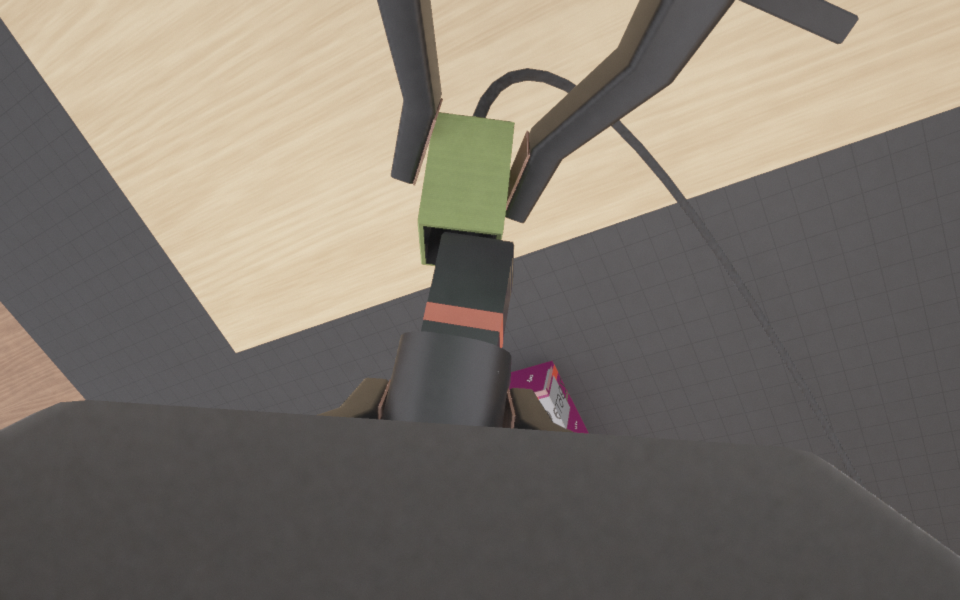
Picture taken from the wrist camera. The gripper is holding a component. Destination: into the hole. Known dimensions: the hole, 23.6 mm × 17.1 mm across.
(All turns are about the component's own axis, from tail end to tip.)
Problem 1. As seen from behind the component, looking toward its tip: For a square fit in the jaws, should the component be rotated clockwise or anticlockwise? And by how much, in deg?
6.0° clockwise

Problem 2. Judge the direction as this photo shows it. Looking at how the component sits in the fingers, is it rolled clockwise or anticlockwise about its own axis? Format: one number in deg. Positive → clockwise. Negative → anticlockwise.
-6.0

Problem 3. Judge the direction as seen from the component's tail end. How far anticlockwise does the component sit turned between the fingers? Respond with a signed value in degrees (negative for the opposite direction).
6.0
